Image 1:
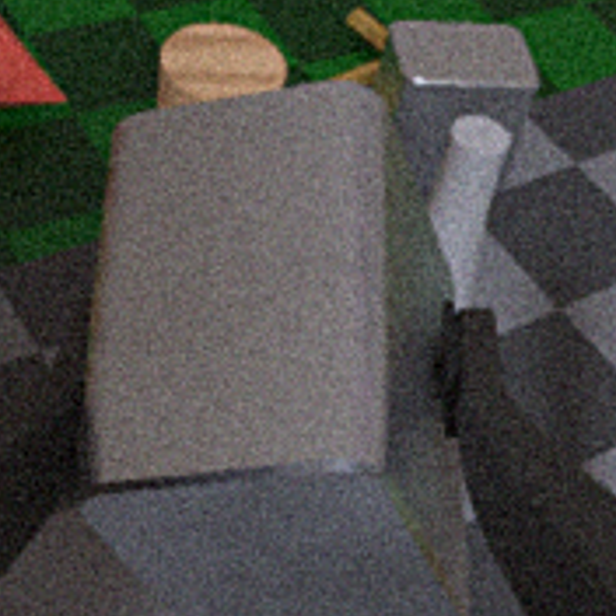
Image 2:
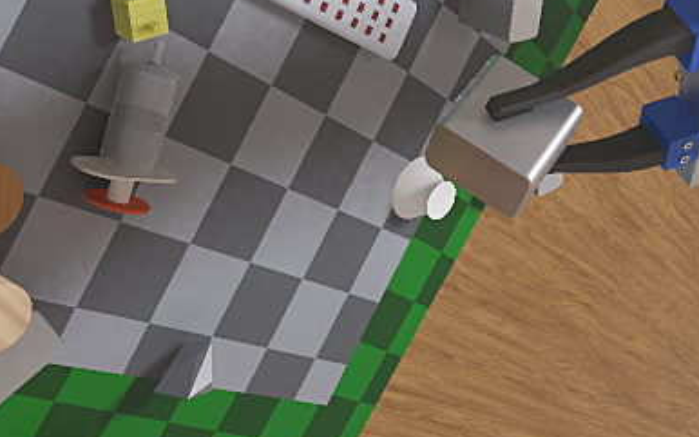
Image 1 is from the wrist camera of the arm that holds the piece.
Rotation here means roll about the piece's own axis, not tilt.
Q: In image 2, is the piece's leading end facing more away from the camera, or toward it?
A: Toward
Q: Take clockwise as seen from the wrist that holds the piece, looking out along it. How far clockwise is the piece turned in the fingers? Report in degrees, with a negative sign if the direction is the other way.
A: -14.4
